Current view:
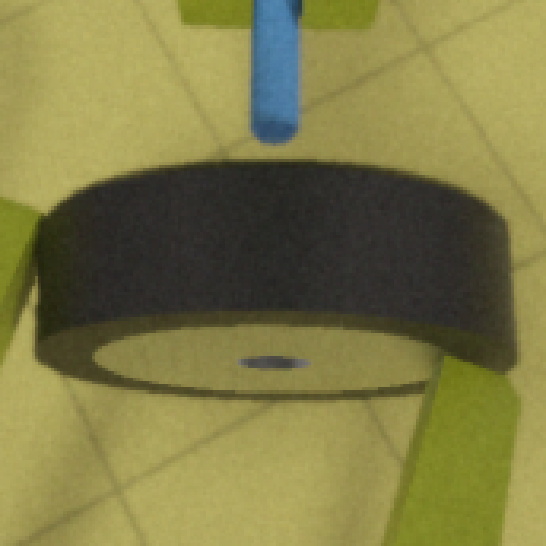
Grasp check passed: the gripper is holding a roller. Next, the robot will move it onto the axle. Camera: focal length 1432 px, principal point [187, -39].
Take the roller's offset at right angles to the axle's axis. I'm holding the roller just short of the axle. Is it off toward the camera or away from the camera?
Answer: It's off toward the camera.
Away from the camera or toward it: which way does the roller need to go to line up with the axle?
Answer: away
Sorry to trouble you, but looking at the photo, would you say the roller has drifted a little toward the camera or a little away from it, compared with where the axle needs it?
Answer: toward
